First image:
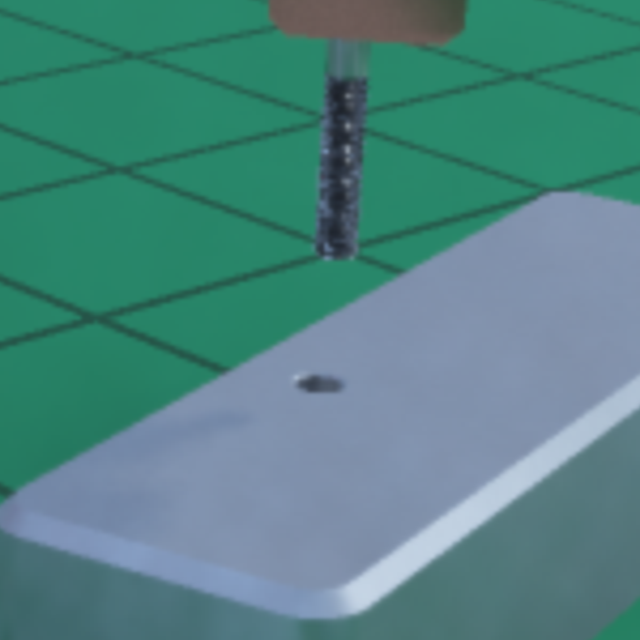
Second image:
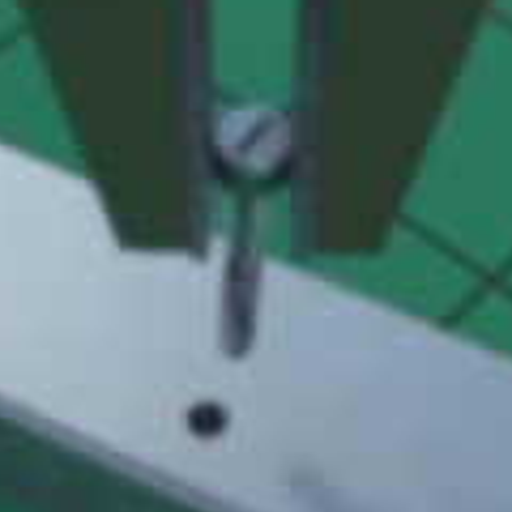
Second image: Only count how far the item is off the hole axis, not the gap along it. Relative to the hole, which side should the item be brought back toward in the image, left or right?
Left
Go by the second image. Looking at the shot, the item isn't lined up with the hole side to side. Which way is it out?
Right
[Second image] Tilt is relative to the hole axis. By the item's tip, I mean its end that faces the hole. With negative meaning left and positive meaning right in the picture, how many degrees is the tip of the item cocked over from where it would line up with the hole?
-3°
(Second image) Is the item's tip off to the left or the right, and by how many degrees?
The left, 3°
